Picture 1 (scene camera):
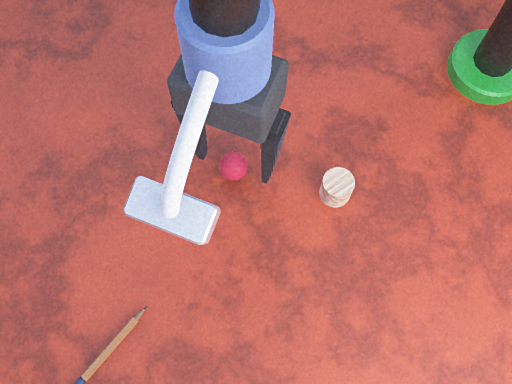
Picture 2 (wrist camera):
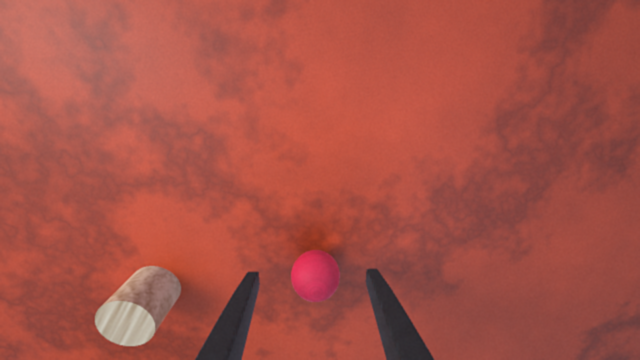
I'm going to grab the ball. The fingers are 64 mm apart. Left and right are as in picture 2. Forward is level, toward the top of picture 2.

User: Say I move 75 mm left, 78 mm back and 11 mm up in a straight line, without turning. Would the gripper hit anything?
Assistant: No
